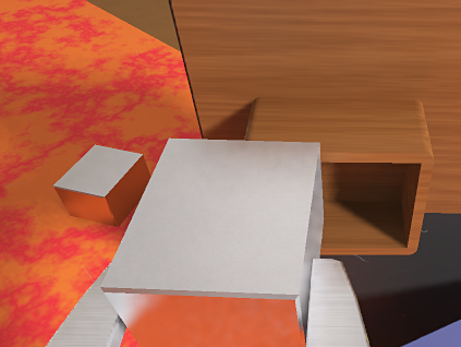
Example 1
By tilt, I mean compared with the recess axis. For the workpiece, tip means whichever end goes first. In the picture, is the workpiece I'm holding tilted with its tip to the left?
No
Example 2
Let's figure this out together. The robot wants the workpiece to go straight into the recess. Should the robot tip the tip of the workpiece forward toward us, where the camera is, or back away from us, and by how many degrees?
Back away from us, 2 degrees.
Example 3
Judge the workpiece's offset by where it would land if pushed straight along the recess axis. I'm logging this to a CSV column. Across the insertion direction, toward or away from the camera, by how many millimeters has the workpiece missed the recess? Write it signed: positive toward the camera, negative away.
9.5
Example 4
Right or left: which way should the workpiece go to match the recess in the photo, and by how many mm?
Right, 24.4 mm
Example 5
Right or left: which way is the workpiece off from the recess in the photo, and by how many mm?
Left, 24.4 mm
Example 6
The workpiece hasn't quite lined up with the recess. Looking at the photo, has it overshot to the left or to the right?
It has overshot to the left.
